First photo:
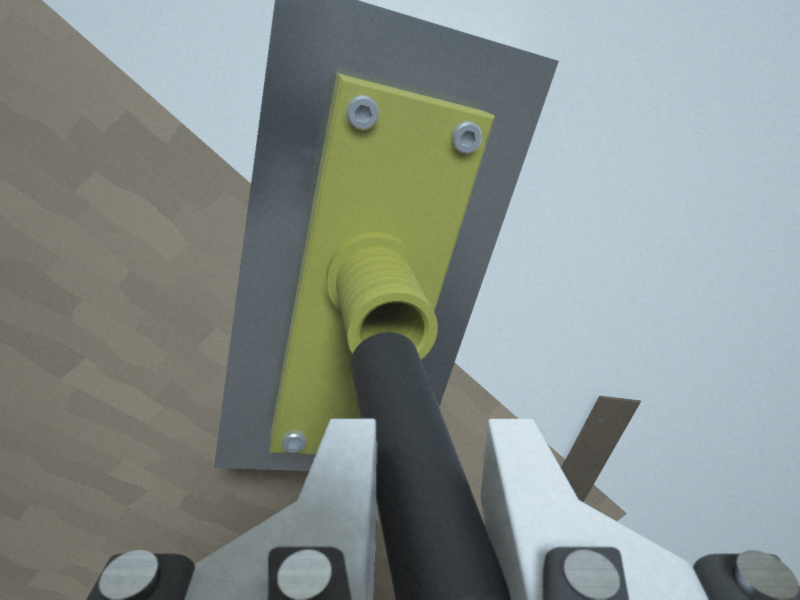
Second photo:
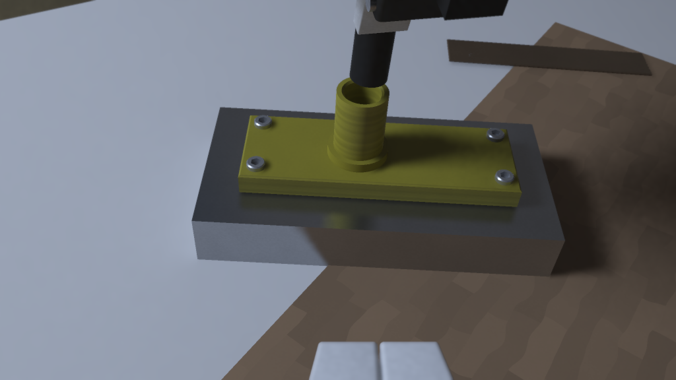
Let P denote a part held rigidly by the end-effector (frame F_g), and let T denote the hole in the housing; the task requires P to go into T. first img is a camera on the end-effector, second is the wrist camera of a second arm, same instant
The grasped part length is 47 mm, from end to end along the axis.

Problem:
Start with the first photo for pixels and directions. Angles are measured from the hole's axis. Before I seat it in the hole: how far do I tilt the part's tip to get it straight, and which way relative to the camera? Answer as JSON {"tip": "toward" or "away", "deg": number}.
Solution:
{"tip": "away", "deg": 3}

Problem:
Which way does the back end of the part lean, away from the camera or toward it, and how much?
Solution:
Away from the camera, 3 degrees.

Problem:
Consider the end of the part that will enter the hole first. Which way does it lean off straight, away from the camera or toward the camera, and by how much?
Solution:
Toward the camera, 3°

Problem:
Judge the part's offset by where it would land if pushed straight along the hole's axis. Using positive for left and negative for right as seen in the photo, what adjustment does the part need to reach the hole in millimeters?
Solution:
-3.2 mm

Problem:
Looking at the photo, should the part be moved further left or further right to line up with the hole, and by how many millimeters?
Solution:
Further right, 3.2 mm
